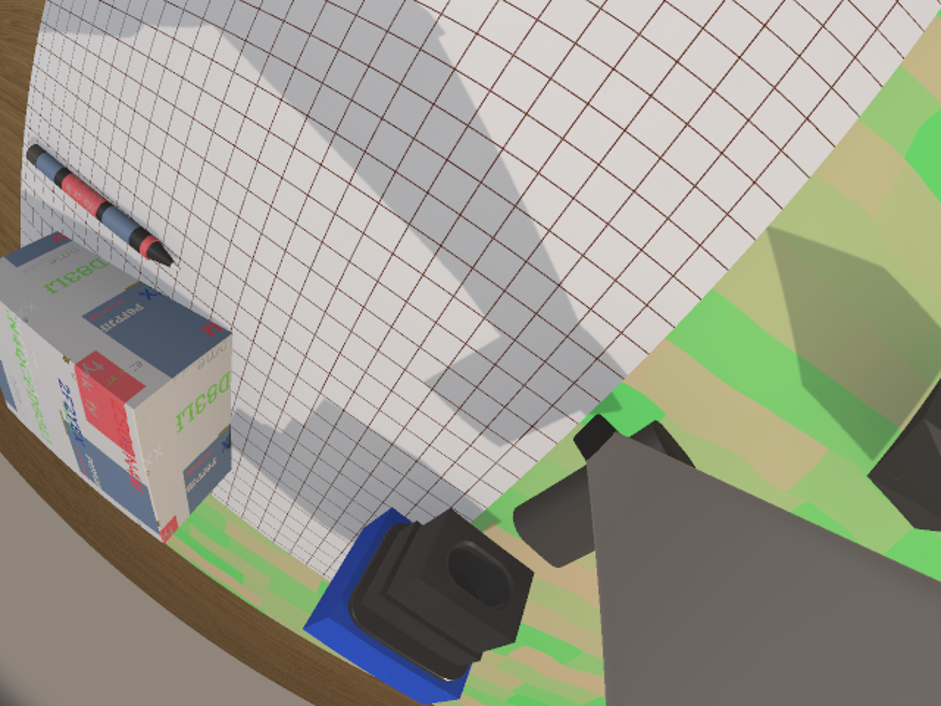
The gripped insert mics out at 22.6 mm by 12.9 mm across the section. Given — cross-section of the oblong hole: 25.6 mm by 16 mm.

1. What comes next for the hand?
Tilt the gripped insert's rear end 7.0 degrees nearer to the camera, pivoting on its leading end. Move the gripped insert 2.7 mm toward the bottom of the picture and 2.4 mm further from the camera. Then guide it straight in.

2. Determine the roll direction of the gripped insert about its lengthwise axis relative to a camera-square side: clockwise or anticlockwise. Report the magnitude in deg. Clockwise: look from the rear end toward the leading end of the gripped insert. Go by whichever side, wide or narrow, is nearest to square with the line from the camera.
33.6 degrees anticlockwise

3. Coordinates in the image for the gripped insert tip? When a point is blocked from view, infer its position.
(540, 536)

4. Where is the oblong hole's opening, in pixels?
(482, 575)

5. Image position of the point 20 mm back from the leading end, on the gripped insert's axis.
(598, 504)

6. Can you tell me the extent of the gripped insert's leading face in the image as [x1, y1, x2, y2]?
[512, 505, 565, 567]

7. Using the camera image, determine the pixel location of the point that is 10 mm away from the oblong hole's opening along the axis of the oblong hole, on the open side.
(502, 565)

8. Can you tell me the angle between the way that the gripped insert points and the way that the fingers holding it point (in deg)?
69.5

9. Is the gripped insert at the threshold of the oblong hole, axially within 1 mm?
no

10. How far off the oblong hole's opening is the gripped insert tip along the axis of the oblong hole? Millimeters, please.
30.0 mm

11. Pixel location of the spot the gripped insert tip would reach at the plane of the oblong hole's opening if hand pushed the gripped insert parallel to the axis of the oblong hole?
(473, 570)

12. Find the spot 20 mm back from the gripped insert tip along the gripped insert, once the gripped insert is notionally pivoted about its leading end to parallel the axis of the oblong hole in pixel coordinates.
(595, 507)

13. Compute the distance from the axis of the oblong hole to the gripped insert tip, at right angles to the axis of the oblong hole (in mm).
3.6
